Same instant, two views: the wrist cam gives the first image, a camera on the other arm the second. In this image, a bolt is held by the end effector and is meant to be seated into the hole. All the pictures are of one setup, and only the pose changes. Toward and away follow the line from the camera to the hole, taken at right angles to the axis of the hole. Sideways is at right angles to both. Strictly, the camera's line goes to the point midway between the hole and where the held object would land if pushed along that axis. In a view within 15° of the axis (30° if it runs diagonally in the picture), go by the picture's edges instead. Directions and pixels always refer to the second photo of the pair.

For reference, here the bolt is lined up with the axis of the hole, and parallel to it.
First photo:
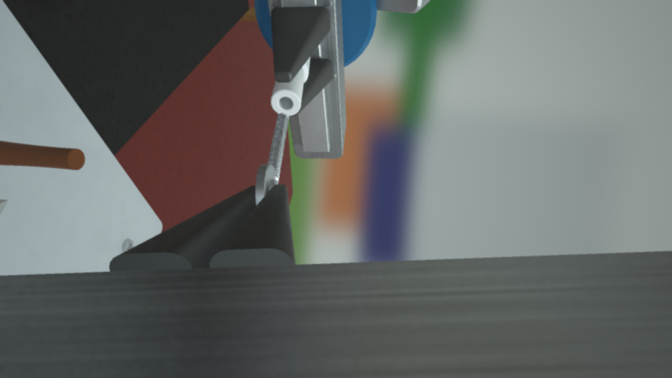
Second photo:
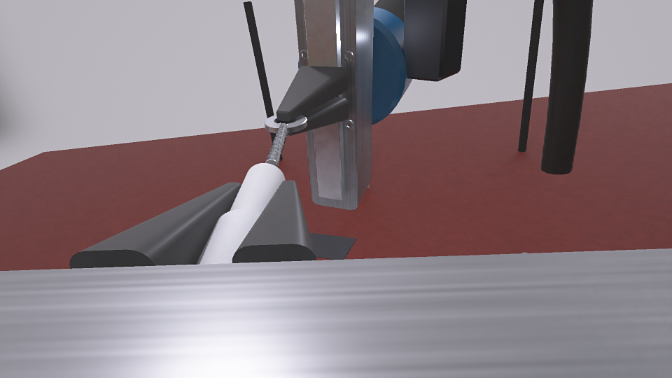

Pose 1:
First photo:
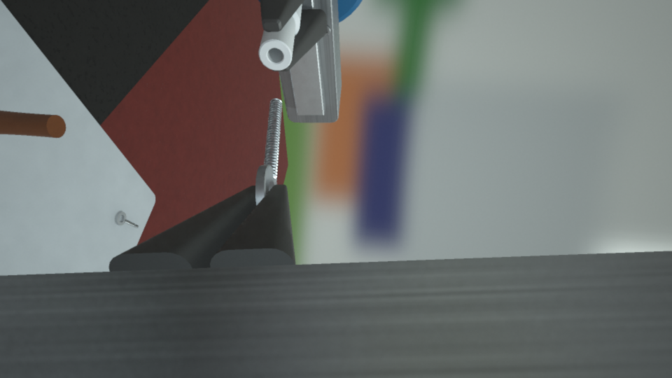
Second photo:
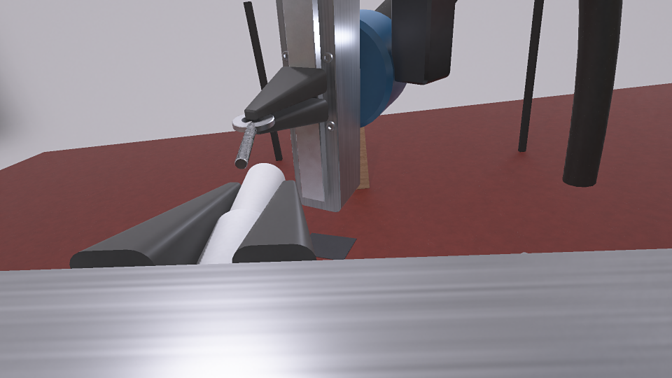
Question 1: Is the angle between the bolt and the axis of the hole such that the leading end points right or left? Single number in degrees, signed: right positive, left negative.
5
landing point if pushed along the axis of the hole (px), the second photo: x=231, y=182
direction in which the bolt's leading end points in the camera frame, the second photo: [0.11, 0.52, -0.85]
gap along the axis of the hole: 11.5 mm
